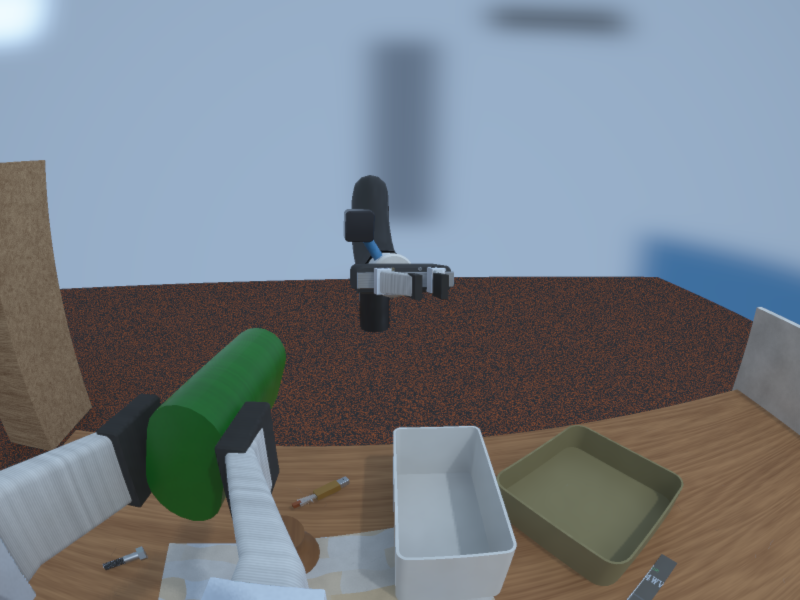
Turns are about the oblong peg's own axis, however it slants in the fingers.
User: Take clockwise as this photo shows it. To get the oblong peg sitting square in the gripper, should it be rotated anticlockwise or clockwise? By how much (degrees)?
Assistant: 18 degrees anticlockwise

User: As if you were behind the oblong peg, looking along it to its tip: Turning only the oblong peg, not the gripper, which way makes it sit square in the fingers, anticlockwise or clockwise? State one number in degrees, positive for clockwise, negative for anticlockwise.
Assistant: -18

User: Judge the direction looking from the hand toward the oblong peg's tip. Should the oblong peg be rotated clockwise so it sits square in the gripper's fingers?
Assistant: no

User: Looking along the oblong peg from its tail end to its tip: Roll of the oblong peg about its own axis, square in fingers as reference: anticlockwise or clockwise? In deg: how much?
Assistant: 18 degrees clockwise
